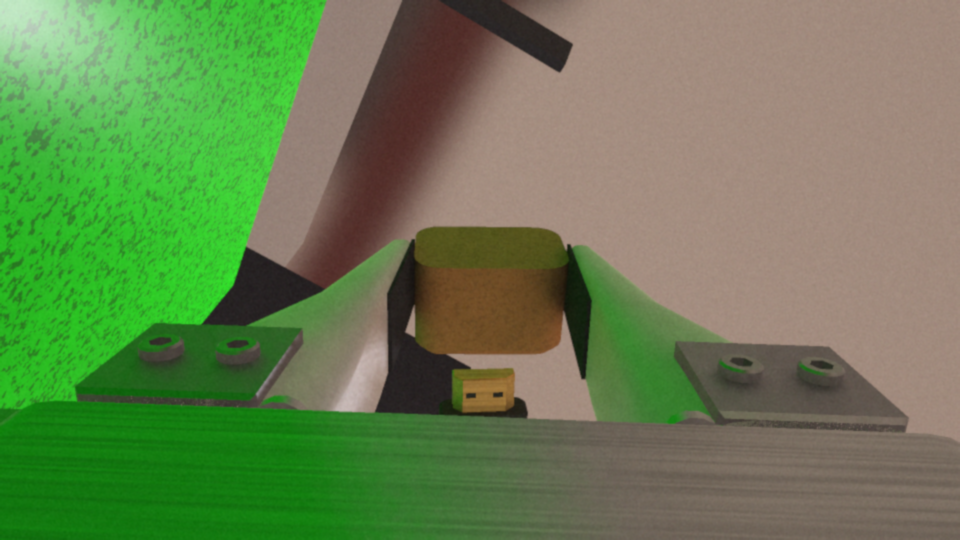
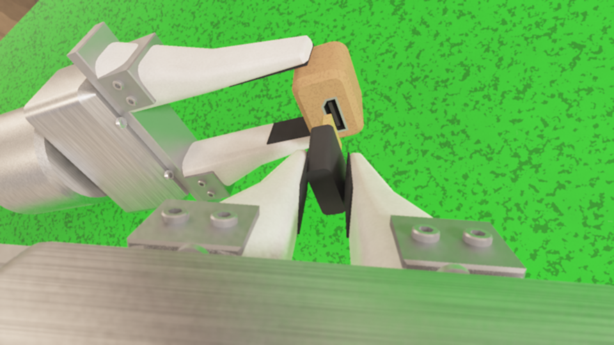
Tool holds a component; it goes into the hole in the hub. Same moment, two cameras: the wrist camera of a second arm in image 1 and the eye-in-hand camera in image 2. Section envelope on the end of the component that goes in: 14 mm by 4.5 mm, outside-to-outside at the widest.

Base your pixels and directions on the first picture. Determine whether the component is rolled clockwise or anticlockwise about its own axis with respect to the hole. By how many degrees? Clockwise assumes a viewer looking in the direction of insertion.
1 degree clockwise
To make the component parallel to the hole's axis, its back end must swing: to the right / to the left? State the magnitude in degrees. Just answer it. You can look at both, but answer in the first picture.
1 degree left
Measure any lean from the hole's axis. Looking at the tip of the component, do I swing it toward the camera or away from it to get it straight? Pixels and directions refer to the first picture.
Toward
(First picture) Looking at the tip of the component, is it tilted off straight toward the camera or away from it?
Away
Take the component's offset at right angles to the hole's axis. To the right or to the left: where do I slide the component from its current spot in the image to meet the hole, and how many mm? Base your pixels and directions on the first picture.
To the left, 2 mm
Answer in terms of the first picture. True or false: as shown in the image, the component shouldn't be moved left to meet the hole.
False
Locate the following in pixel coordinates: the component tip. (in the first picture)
(483, 373)
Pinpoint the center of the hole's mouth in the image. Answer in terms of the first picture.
(474, 330)
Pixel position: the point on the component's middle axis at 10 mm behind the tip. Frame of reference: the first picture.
(483, 410)
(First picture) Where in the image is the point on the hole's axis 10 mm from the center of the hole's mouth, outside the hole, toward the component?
(473, 368)
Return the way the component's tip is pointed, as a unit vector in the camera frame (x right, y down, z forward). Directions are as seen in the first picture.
[0.01, -0.91, -0.42]
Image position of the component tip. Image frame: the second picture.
(330, 130)
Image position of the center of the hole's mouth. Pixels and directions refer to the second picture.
(334, 115)
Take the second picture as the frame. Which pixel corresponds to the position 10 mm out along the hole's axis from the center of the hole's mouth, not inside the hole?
(334, 133)
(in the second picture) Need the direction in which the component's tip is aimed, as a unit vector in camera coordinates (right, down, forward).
[0.09, -0.71, 0.70]
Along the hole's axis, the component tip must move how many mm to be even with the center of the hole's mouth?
11 mm
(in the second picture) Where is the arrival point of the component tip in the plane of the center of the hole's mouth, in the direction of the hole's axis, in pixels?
(330, 111)
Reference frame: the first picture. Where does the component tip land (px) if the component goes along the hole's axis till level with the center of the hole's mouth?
(485, 332)
